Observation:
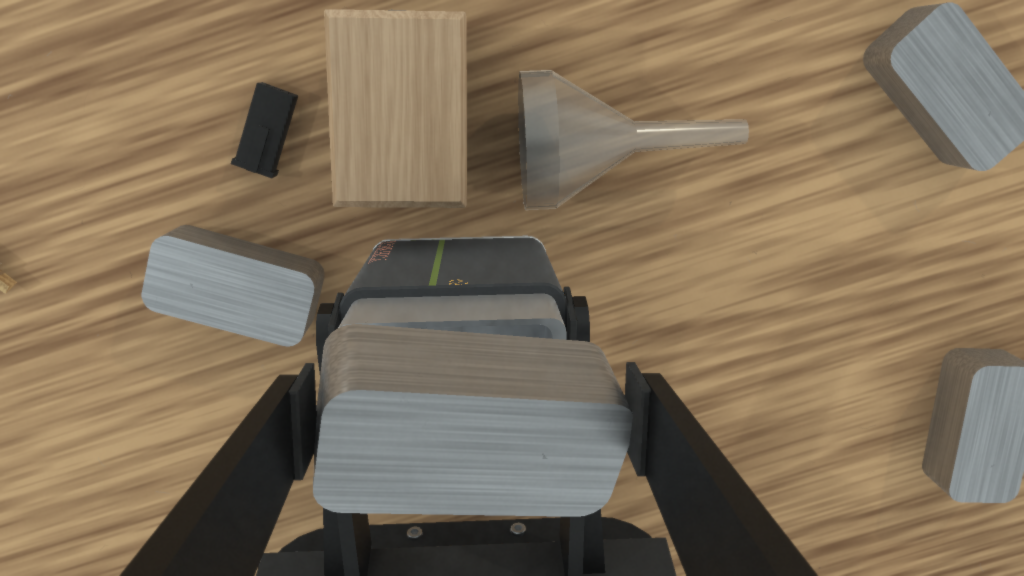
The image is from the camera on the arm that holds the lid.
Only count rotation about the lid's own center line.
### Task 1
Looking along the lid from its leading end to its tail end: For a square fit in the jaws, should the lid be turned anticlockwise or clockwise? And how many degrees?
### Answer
clockwise, 11°
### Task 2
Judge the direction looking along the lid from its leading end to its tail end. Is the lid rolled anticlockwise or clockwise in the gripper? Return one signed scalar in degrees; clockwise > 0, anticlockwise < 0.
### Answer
-11
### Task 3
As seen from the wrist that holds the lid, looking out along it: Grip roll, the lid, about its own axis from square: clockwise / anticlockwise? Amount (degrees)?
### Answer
clockwise, 11°
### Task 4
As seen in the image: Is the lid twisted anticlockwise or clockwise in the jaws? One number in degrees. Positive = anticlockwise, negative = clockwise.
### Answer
-11
